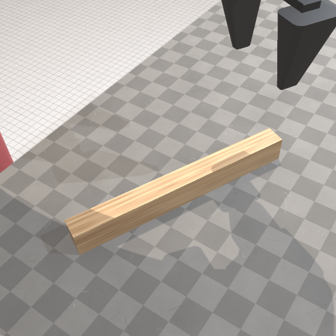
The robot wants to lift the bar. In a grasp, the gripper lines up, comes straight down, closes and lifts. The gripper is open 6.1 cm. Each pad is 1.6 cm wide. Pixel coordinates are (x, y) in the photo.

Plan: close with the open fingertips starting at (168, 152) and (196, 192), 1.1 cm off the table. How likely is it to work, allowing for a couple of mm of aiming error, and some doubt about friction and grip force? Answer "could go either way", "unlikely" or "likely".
could go either way
